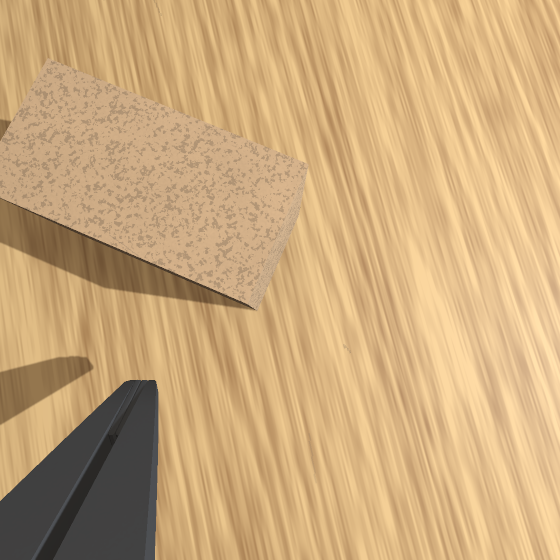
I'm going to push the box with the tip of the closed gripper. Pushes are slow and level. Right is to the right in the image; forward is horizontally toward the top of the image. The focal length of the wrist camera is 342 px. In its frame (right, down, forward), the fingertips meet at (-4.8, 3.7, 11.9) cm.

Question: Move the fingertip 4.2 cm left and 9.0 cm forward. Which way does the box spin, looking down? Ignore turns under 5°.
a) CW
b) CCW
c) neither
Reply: a

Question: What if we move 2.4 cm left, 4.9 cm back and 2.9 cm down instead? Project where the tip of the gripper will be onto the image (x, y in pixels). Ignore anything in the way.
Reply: (105, 494)

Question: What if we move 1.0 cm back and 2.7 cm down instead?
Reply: (167, 397)

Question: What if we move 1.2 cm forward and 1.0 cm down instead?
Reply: (154, 348)

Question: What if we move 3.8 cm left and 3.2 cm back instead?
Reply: (25, 484)

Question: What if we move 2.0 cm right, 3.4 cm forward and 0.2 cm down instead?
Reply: (204, 288)

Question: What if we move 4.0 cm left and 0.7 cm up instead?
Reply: (14, 388)
